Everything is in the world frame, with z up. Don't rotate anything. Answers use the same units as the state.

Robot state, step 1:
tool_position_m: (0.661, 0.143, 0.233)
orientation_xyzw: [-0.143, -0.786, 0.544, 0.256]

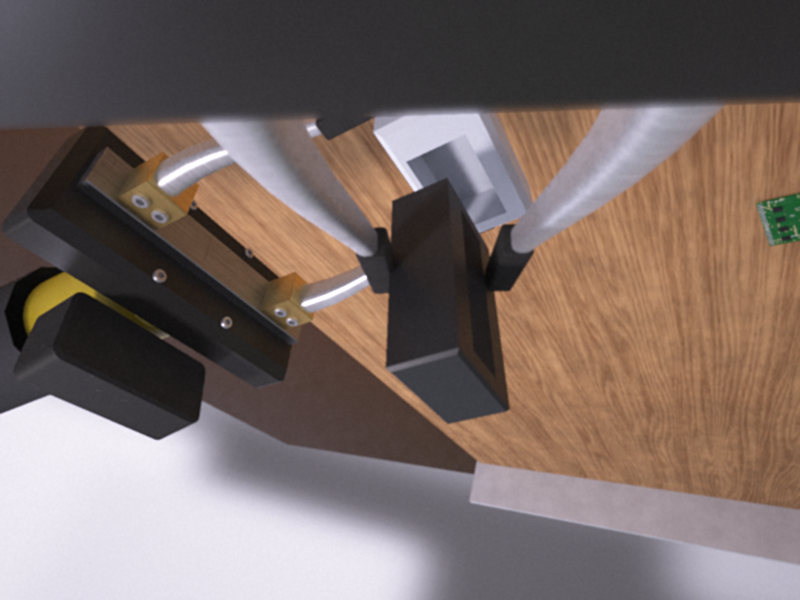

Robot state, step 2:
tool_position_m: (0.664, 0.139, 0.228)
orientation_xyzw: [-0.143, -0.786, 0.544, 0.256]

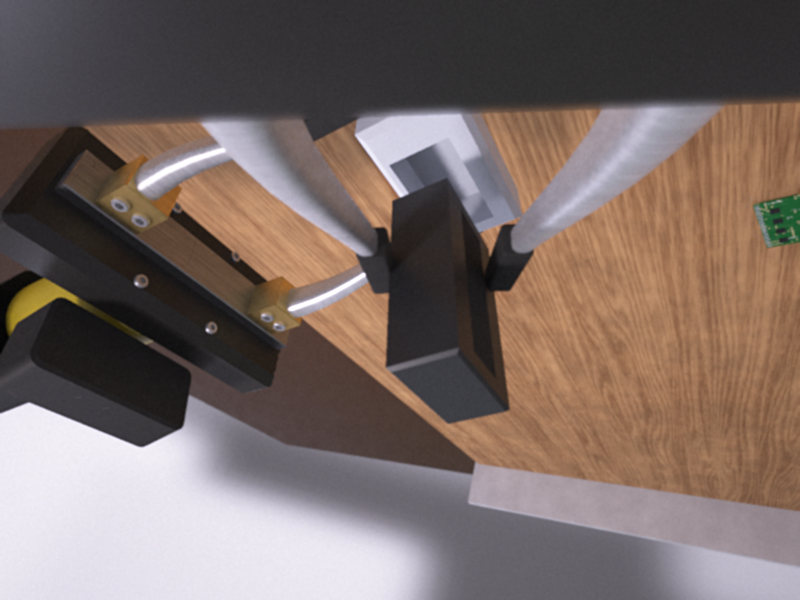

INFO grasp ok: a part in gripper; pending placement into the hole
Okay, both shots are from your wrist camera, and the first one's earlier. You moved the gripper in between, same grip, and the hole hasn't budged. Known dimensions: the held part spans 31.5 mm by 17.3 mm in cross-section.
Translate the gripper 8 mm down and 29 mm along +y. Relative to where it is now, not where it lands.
(0.000, 0.029, -0.008)

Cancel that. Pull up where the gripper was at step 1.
(0.661, 0.143, 0.233)

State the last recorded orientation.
[-0.143, -0.786, 0.544, 0.256]
